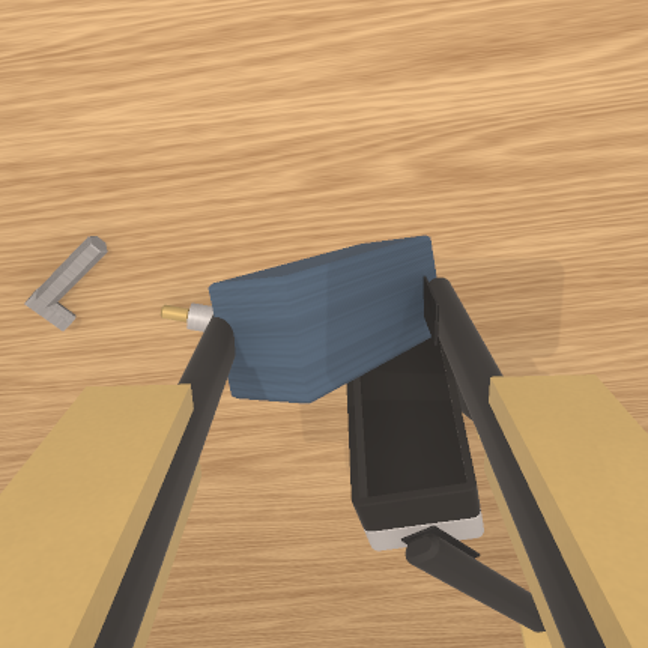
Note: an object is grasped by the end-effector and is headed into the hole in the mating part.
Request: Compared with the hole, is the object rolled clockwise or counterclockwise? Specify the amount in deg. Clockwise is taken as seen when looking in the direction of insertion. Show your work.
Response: Across its leading end, its midline runs from (316, 361) to (384, 362)
Matched to the hole, that would run from (306, 368) to (391, 355)
So it's rolled about 32° clockwise
So: 32 degrees clockwise
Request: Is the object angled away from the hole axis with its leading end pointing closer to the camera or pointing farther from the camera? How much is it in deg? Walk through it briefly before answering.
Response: If it were straight, the object would be seen about 43° from end-on
It's seen about 76° from end-on
Its back end leans 76 - 43 = 33° farther from the camera, so its leading end points closer to the camera
So: 33 degrees closer
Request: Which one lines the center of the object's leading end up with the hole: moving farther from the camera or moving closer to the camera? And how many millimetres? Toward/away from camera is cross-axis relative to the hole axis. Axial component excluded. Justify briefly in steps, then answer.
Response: Leading end at (348, 362), hole at (400, 390)
Gap along the axis ≈ 17.9 mm
Pushed straight in, it lands at (363, 405)
Its miss has a component of 4.0 px closer to the camera
Scale that way ≈ 2.95 px/mm
Offset = 4.0 / 2.95 = 1.4 mm
So: 1.4 mm farther
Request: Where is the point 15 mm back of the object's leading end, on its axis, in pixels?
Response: (338, 302)
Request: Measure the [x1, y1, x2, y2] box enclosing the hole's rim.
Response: [350, 306, 467, 498]
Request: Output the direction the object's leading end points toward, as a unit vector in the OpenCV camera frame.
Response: [0.18, 0.97, 0.16]
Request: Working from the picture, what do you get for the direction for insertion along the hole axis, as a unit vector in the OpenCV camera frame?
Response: [0.23, 0.70, 0.67]
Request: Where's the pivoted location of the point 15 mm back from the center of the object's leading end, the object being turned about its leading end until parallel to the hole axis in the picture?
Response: (334, 319)
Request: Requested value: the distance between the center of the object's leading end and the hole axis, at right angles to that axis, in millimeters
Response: 10.6
